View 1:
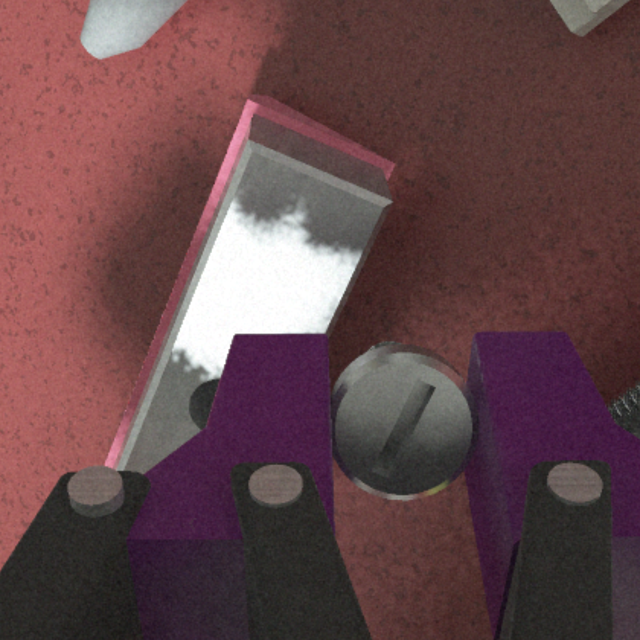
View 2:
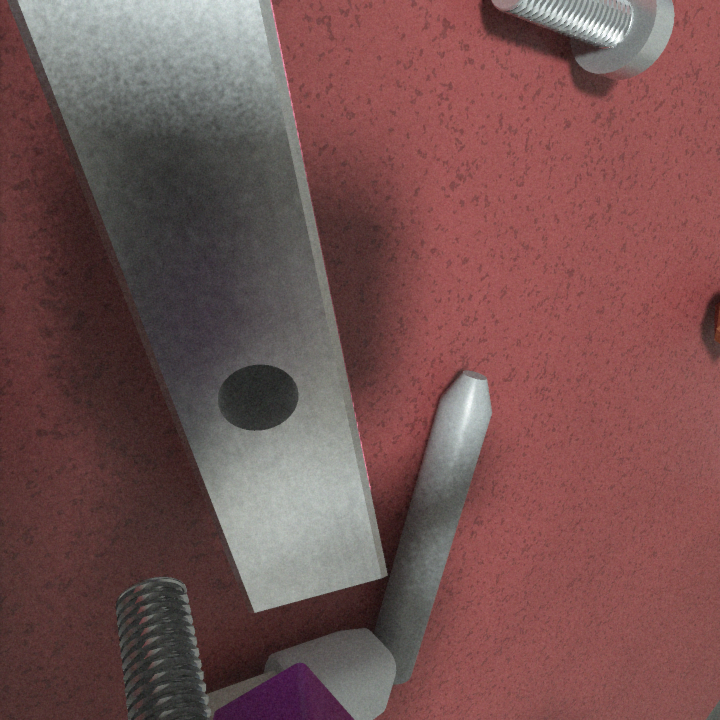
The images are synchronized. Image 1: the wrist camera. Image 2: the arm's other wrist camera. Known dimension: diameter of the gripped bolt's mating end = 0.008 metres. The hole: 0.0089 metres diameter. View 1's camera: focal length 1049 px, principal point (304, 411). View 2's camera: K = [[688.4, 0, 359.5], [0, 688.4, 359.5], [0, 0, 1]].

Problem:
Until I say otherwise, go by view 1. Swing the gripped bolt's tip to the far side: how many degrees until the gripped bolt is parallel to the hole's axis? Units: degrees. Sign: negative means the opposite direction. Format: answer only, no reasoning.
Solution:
-13
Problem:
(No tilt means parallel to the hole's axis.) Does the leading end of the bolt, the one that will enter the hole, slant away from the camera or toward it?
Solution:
away
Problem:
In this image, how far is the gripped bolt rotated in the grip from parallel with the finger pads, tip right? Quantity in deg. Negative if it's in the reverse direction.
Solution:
2
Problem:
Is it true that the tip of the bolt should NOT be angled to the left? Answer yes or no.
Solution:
no
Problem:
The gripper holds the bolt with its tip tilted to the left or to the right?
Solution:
The tip is tilted to the right.
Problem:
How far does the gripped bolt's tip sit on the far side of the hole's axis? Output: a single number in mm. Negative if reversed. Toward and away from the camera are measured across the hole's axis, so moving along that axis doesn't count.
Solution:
-9
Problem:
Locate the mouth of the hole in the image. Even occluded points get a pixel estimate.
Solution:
(220, 407)
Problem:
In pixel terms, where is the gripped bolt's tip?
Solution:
(389, 370)
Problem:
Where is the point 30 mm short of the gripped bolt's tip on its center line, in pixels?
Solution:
(402, 425)
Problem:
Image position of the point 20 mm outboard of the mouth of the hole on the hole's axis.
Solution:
(210, 479)
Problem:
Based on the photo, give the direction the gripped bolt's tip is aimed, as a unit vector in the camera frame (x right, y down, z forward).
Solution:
[0.04, -0.22, 0.97]
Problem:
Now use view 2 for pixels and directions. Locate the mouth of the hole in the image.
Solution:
(258, 398)
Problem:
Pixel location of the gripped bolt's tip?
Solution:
(151, 596)
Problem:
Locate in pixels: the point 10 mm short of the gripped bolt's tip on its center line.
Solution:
(164, 680)
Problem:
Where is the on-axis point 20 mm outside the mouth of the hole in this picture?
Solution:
(276, 529)
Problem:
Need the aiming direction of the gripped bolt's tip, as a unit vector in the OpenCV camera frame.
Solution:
[-0.34, -0.63, 0.69]
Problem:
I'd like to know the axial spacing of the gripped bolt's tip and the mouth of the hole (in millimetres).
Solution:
8 mm
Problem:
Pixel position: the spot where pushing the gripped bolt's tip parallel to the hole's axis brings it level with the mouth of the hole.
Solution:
(154, 543)
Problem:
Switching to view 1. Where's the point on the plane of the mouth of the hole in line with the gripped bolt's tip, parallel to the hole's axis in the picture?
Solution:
(384, 346)
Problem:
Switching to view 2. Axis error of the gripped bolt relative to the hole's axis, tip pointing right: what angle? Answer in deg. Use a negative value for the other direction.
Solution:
-10
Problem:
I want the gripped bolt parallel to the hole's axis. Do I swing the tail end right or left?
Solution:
Left
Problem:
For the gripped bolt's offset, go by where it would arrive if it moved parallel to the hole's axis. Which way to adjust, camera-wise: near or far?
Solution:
Near.
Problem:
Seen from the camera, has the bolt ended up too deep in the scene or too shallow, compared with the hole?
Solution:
Too deep
